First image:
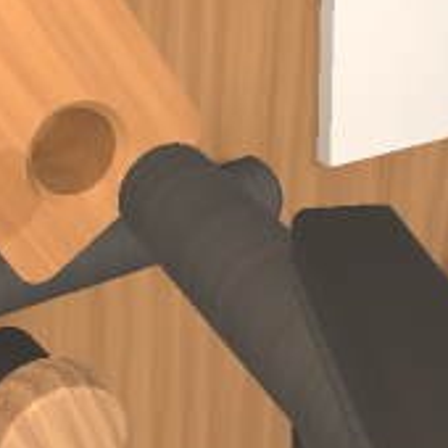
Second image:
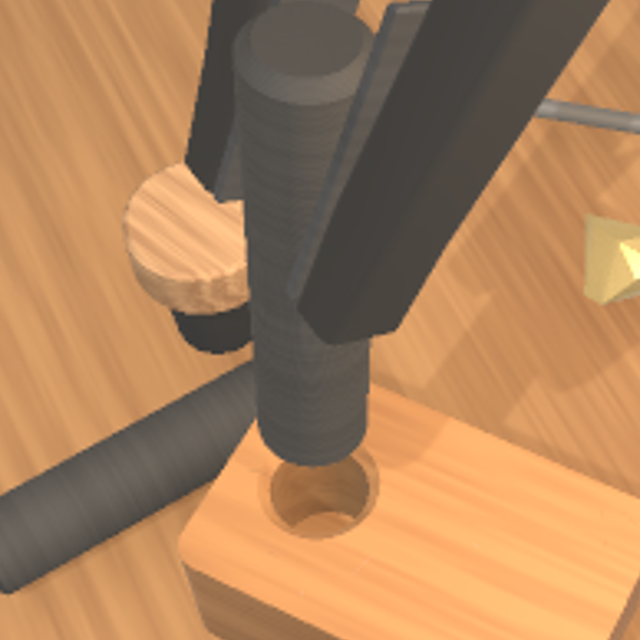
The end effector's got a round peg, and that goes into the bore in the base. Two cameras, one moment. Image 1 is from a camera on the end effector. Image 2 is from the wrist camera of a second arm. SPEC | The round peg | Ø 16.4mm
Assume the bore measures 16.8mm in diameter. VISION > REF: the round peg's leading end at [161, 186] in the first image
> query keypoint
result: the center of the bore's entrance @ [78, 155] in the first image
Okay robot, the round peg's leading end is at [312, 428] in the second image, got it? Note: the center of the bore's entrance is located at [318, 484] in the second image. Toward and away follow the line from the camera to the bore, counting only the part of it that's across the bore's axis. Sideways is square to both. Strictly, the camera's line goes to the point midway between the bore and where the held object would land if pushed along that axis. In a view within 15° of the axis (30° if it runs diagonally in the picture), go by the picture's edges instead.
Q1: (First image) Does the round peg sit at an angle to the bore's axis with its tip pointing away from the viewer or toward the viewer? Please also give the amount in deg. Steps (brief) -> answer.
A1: If it were straight, the round peg would be seen about 38° from end-on
It's seen about 36° from end-on
Its back end leans 38 - 36 = 2° toward the viewer, so its tip points away from the viewer
Final answer: Away, 2 deg

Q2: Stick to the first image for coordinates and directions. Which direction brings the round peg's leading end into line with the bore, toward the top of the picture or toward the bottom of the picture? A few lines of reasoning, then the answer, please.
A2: Tip at [161, 186], bore at [78, 155]
Gap along the axis ≈ 27.1 mm
Pushed straight in, it lands at [86, 129]
Its miss has a component of 24.7 px toward the top of the picture
Scale that way ≈ 5.6 px/mm
Offset = 24.7 / 5.6 = 4.4 mm
Final answer: Down

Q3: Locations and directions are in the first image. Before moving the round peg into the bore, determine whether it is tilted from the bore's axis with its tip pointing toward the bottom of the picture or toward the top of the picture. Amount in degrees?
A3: Up, 5 deg
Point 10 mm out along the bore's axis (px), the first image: [104, 176]
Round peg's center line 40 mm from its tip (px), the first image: [300, 327]
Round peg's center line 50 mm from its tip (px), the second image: [309, 201]
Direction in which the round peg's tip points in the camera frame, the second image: [-0.07, 0.54, 0.84]
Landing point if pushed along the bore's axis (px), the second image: [323, 509]

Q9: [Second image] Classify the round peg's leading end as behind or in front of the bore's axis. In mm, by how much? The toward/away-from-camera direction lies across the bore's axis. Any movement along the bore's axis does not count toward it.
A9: In front, 4.9 mm

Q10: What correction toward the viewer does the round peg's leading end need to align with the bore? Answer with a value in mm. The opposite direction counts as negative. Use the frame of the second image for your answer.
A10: -4.9
